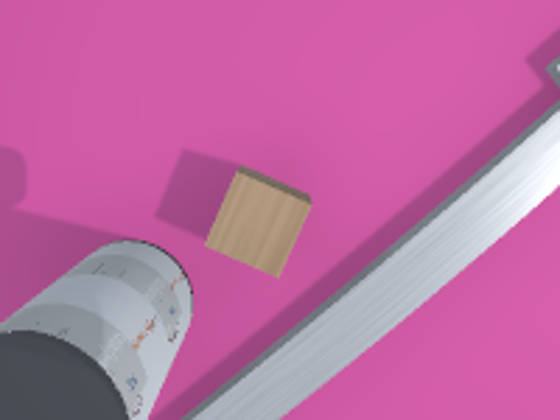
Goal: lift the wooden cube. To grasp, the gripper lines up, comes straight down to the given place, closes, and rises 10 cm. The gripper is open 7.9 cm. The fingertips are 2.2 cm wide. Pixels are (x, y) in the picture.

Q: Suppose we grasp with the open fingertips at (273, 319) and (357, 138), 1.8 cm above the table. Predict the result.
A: It slips out as the fingers close.
